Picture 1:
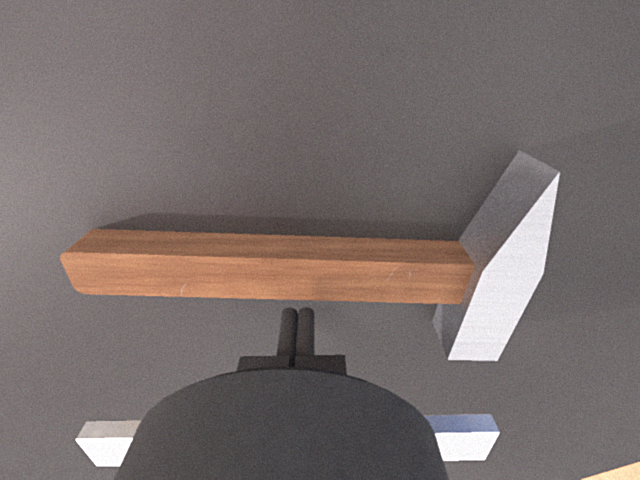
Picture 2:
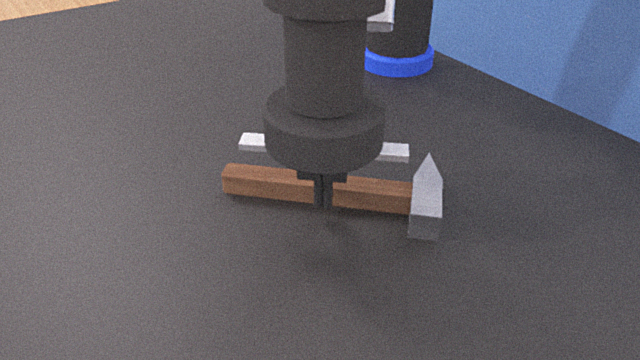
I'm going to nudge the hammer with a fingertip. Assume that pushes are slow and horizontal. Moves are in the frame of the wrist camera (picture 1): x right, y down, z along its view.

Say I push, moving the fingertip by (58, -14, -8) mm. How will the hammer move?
It slides, and turns clockwise by about 15° (seen from above).
